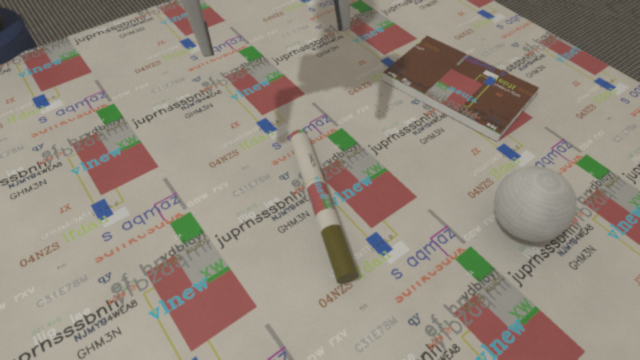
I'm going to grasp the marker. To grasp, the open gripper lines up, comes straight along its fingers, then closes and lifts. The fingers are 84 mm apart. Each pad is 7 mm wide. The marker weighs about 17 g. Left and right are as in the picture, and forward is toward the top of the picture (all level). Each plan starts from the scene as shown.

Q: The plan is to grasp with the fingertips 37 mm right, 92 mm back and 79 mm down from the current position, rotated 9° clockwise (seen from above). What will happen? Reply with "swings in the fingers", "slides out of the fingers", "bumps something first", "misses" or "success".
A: misses

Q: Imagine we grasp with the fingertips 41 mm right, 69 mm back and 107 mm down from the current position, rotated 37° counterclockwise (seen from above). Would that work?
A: No.

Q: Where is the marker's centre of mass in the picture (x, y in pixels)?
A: [320, 199]

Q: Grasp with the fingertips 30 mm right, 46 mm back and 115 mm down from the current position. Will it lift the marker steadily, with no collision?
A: Yes

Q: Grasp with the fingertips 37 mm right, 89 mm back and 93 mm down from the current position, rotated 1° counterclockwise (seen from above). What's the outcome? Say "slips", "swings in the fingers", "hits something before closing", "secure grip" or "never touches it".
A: never touches it

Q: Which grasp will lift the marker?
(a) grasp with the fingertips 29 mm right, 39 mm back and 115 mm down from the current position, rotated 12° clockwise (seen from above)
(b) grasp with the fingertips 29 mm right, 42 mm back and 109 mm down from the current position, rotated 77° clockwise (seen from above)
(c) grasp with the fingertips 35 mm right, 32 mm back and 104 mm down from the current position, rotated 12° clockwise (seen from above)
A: (a)
